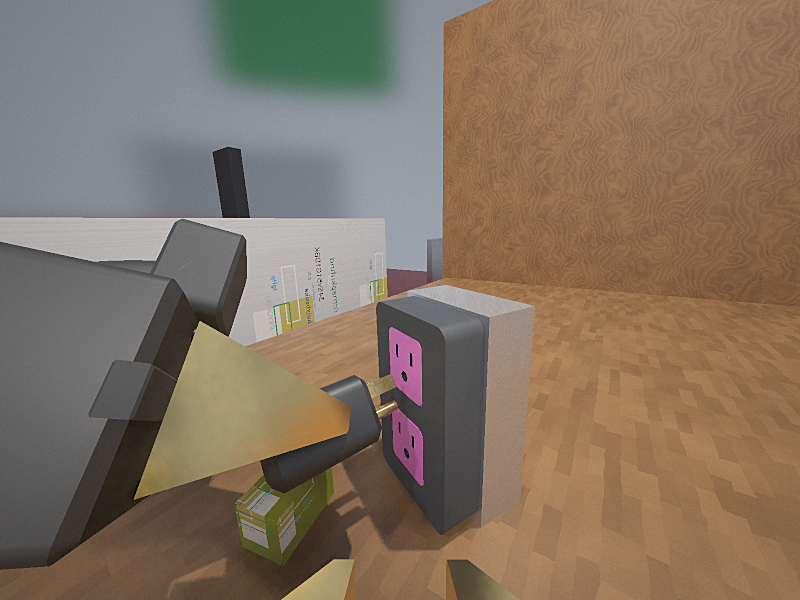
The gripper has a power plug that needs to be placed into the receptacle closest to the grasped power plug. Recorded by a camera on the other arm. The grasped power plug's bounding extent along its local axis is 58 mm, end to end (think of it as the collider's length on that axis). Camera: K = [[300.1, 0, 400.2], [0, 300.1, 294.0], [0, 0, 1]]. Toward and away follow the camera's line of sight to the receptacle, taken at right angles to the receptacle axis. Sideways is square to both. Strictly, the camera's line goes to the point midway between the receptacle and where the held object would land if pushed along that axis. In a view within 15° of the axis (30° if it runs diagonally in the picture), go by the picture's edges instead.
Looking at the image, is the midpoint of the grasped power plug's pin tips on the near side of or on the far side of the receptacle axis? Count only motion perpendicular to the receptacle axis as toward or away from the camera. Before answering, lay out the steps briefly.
Tip at (391, 392), receptacle at (404, 365)
Gap along the axis ≈ 7.5 mm
Pushed straight in, it lands at (404, 388)
Its miss has a component of 6.0 px to the far side
Scale that way ≈ 0.94 px/mm
Offset = 6.0 / 0.94 = 6.4 mm
Final answer: far side
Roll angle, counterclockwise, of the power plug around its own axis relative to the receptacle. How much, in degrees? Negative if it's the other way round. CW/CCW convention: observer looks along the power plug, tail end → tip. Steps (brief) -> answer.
Across its tip, its midline runs from (385, 376) to (397, 409)
Matched to the receptacle, that would run from (390, 377) to (392, 407)
So it's rolled about 32° counterclockwise
Final answer: 32
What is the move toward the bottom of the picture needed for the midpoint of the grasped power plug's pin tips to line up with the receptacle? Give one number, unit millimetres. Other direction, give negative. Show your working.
Tip at (391, 392), receptacle at (404, 365)
Gap along the axis ≈ 7.5 mm
Pushed straight in, it lands at (404, 388)
Its miss has a component of 22.2 px toward the bottom of the picture
Scale that way ≈ 2.16 px/mm
Offset = 22.2 / 2.16 = 10.3 mm
Final answer: -10.3
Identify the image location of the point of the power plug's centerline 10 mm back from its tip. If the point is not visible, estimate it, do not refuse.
(373, 401)
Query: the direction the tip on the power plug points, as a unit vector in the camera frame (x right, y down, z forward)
[0.80, -0.20, 0.56]
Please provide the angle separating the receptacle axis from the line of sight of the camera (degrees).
63
